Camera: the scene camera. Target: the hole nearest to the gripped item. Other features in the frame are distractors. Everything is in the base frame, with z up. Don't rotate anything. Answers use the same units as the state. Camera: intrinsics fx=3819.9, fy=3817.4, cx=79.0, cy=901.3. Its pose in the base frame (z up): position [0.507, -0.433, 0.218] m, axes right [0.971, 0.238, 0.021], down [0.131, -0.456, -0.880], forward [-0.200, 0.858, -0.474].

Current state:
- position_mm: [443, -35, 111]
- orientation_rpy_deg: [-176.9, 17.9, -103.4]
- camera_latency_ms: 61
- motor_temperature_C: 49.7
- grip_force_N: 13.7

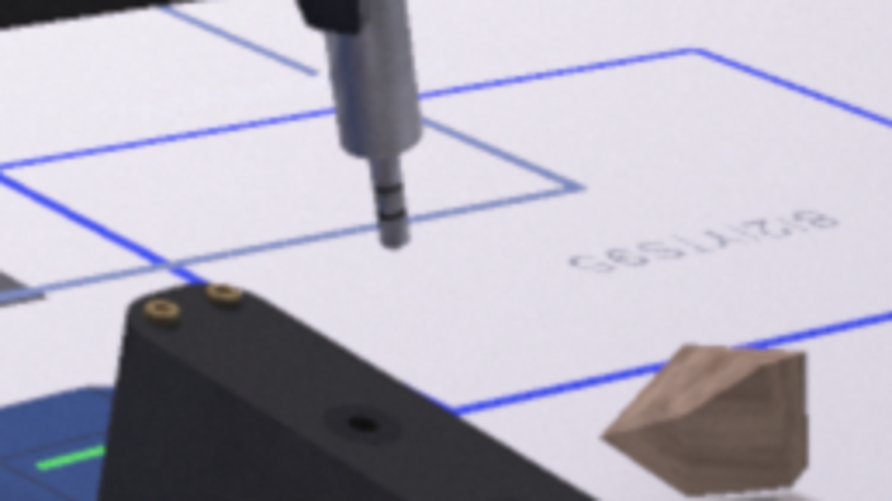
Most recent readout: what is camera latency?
61 ms
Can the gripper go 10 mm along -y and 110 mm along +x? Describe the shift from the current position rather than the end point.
[110, -10, 0]
